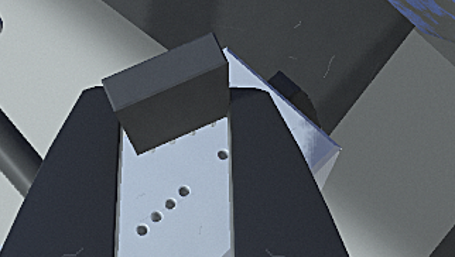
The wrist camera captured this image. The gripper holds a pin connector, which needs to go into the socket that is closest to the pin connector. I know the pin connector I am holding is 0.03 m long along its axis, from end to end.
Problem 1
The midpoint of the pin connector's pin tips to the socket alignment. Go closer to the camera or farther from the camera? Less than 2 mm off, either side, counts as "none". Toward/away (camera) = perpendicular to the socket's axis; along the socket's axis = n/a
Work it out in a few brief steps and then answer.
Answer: Leading end at [181, 136], socket at [163, 210]
Gap along the axis ≈ 22.2 mm
Pushed straight in, it lands at [183, 181]
Its miss has a component of 26.9 px farther from the camera
Scale that way ≈ 5.2 px/mm
Offset = 26.9 / 5.2 = 5.2 mm
So: Closer
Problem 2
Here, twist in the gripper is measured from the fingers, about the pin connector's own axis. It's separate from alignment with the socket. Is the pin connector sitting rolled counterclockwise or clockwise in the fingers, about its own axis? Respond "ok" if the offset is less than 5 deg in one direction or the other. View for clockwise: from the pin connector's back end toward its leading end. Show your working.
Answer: Across its leading end, its midline runs from [147, 150] to [215, 121]
Square in the fingers, that would run from [145, 136] to [218, 135]
So it's rolled about 24° counterclockwise
So: Counterclockwise
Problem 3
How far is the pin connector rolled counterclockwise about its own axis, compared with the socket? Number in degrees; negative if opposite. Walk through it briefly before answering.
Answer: Across its leading end, its midline runs from [147, 150] to [215, 121]
Matched to the socket, that would run from [155, 161] to [207, 110]
So it's rolled about 21° clockwise
So: -21
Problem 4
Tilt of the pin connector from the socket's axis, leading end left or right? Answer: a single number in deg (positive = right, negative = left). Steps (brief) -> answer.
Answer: Leading end at [181, 136]
30 mm back along its center line: [164, 70]
If it were straight, that would be at [177, 43]
The difference has a component of 15.7 px left
At about 8.22 px/mm, that's 15.7 / 8.22 = 1.9 mm
Its back end leans asin(1.9 / 30) = 4° that way, so its leading end points right
So: 4
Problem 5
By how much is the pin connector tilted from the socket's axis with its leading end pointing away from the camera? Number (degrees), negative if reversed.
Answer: 7
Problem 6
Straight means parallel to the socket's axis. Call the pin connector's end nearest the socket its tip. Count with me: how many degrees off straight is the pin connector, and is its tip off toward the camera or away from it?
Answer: 7 degrees, away from the camera.
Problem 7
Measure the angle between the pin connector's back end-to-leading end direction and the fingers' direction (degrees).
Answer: 80 deg
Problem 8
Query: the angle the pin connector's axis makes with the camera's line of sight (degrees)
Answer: 16 deg
